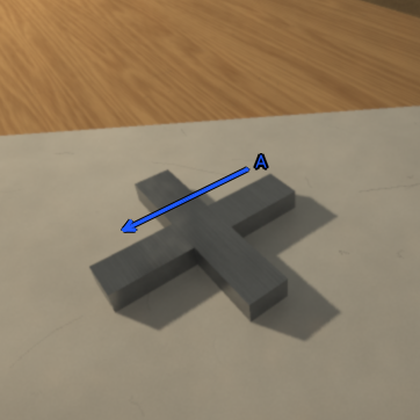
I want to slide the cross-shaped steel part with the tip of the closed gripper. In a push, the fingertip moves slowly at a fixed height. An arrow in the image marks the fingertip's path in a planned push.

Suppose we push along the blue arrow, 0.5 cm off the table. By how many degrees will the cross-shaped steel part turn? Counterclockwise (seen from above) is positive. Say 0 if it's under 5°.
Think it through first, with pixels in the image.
The push goes from [247, 169] to [124, 229].
In the image, it goes mostly left.
The center of mass is at [202, 234].
The push's line passes above the center of mass.
Pushing left, above the center of mass, turns it counterclockwise.
Answer: 44
